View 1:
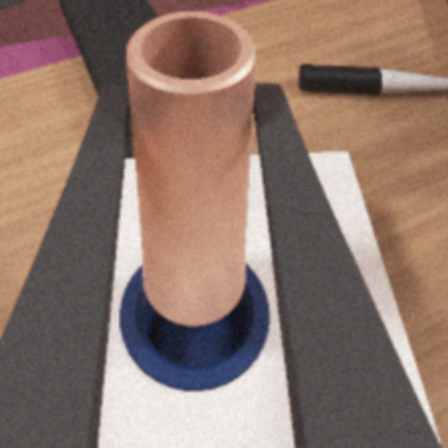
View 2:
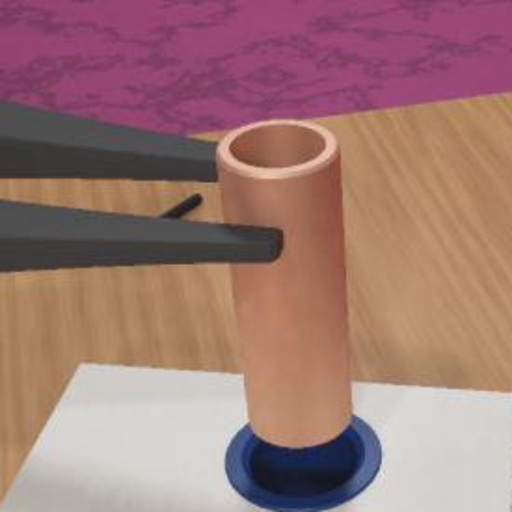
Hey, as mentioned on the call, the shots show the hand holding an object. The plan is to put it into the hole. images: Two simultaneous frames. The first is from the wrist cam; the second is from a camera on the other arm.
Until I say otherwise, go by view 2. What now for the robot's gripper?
It's lined up and straight, so guide it straight in.
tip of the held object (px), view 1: x=194, y=275
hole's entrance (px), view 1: x=194, y=308
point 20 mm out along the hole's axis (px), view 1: x=194, y=263
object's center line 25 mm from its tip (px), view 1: x=193, y=213
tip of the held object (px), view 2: x=300, y=412
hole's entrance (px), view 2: x=303, y=453
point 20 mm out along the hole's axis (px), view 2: x=298, y=397
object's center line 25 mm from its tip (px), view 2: x=294, y=337
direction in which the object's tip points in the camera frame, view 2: [0.00, 0.79, 0.61]
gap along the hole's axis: 15 mm
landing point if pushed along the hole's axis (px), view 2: x=304, y=453
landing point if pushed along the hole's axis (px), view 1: x=194, y=307
